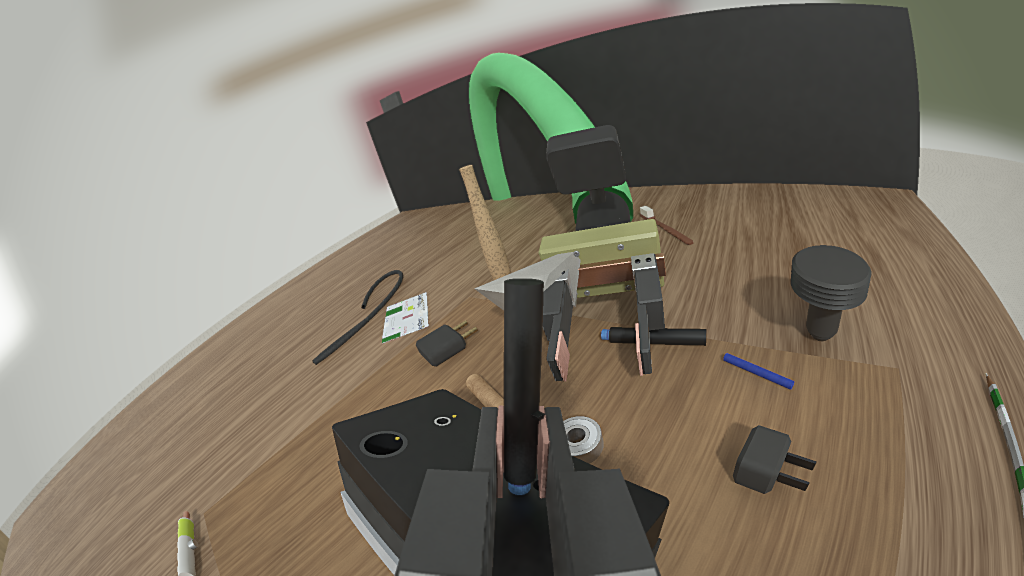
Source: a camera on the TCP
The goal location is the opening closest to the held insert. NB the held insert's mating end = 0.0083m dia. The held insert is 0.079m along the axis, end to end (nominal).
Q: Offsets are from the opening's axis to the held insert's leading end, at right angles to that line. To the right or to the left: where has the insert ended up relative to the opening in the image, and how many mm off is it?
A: To the left, 10 mm
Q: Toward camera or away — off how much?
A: 5 mm toward the camera.
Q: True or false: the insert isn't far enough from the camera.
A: True
